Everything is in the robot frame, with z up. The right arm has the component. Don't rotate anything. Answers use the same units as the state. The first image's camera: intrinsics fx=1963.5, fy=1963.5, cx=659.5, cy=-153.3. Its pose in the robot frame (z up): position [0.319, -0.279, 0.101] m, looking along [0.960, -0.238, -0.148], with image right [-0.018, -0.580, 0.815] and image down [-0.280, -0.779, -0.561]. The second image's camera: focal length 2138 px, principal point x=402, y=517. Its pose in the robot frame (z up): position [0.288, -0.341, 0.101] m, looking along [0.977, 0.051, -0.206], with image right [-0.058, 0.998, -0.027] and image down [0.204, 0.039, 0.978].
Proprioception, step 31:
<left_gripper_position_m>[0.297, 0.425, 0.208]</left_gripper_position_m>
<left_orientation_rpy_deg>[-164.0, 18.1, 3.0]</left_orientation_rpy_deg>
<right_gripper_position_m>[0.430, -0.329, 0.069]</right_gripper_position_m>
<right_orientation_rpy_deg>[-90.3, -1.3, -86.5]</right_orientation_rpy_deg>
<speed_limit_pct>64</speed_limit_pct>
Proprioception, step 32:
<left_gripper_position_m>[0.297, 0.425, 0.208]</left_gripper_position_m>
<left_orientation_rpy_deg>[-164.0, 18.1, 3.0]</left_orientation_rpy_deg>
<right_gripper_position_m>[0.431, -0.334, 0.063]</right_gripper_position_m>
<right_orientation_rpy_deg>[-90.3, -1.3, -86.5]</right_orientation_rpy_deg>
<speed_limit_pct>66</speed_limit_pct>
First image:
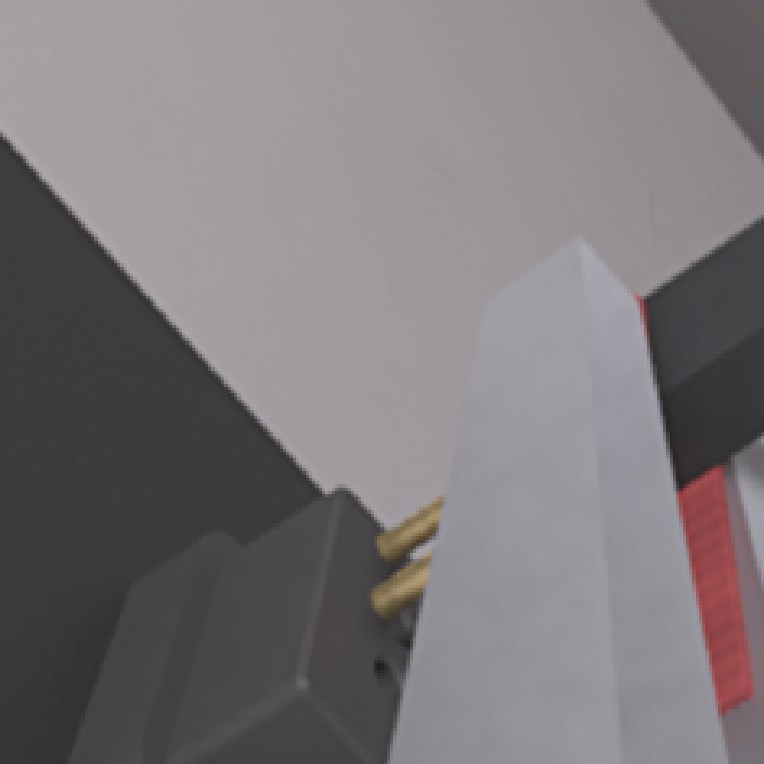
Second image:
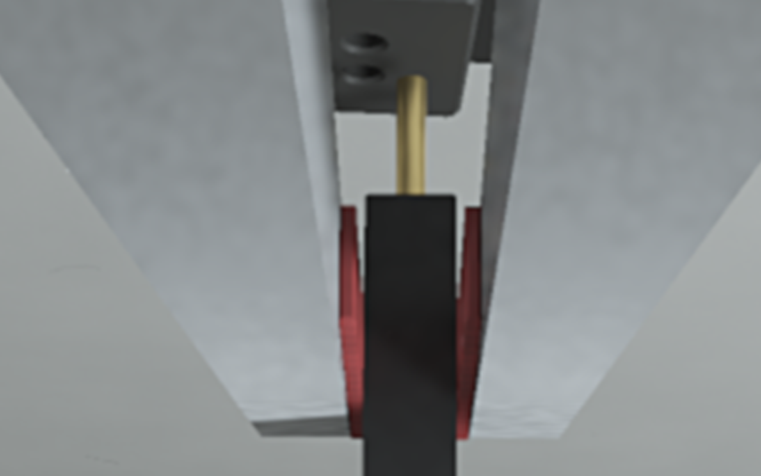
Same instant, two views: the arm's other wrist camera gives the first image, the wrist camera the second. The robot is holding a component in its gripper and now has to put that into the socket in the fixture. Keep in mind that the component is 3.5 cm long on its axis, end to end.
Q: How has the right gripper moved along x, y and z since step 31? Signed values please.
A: [0.001, -0.005, -0.006]
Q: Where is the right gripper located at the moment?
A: [0.431, -0.334, 0.063]
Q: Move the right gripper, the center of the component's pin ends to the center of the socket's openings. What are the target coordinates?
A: [0.429, -0.337, 0.062]
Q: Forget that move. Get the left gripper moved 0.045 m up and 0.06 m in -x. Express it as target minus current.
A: [-0.060, 0.000, 0.045]
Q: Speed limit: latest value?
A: 66%
